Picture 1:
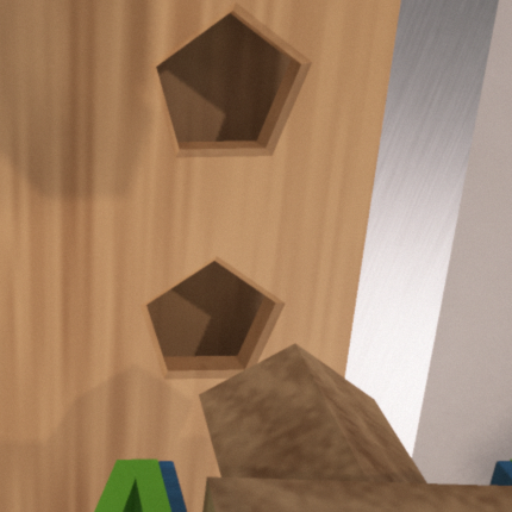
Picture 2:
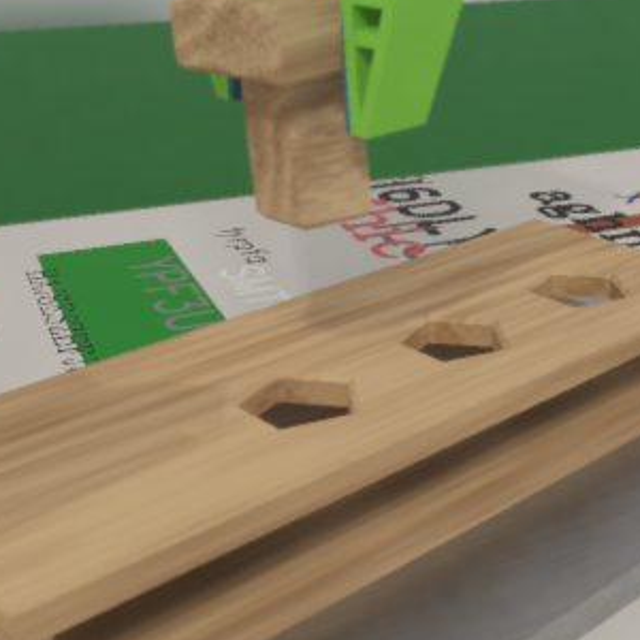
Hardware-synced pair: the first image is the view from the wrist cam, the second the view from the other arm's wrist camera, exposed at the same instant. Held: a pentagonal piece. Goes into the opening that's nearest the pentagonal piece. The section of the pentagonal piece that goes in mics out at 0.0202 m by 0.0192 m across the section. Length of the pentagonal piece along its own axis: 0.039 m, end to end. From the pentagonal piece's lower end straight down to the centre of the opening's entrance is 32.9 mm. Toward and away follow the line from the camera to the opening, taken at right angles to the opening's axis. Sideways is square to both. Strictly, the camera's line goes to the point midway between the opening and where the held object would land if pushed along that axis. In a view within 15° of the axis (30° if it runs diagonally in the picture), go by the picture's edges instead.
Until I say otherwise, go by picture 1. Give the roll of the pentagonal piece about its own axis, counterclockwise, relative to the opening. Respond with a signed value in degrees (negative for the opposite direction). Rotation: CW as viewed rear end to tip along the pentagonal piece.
-1
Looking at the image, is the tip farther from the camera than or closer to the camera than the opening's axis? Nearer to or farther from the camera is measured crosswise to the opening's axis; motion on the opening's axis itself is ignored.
Closer
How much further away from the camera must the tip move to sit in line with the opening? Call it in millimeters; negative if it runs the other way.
4.7
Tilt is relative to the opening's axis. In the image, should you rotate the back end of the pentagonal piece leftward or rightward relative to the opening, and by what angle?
Rightward, 4°
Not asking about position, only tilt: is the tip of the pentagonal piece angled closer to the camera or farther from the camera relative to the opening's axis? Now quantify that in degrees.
2° closer
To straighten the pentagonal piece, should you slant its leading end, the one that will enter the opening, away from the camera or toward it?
away
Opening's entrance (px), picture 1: (211, 325)
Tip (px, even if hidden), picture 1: (279, 413)
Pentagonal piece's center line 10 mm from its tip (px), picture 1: (304, 472)
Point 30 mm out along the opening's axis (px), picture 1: (266, 437)
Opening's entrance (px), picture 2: (299, 397)
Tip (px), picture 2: (320, 212)
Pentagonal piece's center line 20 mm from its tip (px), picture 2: (307, 98)
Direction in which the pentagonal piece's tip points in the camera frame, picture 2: [0.07, 0.95, 0.29]
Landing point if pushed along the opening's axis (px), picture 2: (324, 388)
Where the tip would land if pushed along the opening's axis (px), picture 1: (214, 295)
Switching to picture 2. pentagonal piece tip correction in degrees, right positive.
-5
